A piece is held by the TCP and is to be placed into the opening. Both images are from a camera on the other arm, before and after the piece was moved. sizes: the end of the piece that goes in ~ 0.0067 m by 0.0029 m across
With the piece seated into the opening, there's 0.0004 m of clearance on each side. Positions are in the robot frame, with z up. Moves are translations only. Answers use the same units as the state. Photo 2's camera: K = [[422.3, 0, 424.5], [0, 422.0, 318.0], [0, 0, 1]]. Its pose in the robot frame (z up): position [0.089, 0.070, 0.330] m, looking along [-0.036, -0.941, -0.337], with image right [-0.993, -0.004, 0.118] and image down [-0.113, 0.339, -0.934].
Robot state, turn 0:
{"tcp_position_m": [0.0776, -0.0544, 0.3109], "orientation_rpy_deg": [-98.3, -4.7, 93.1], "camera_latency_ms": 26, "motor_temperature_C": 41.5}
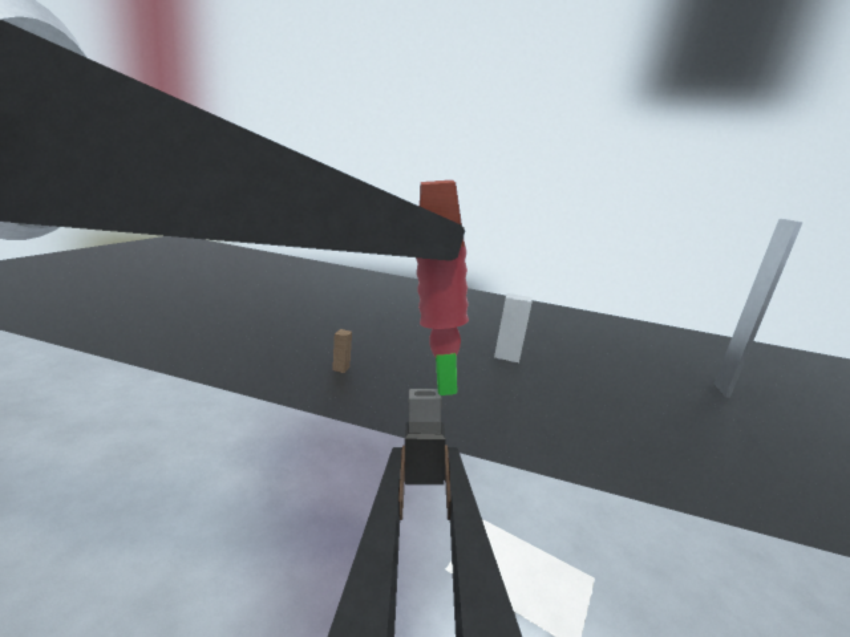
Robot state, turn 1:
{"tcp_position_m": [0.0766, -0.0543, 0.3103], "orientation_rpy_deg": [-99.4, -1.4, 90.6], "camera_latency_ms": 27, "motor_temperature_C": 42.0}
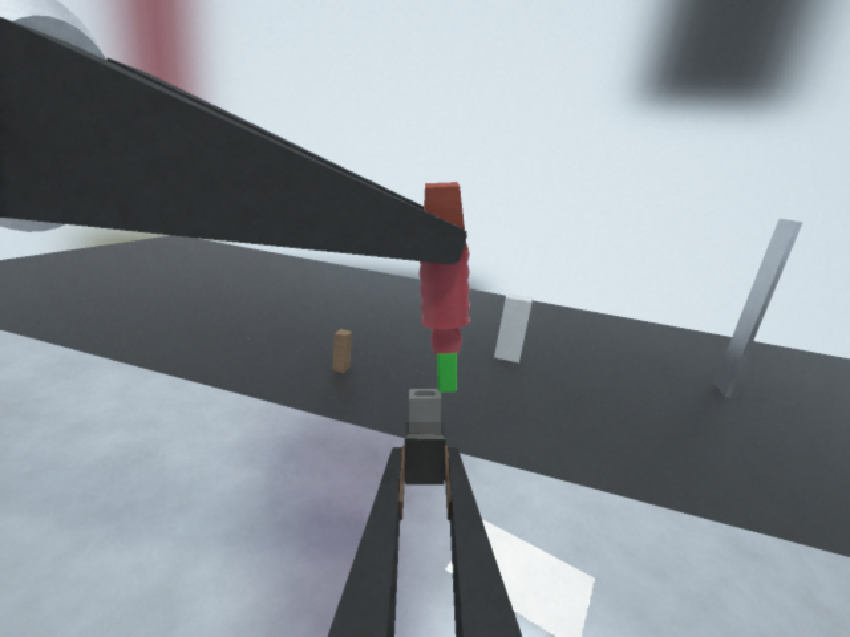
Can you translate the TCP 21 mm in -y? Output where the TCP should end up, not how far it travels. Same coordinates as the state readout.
[0.0766, -0.0753, 0.3103]
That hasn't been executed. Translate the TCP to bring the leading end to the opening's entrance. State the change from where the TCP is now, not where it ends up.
[0.0077, 0.0020, -0.0013]
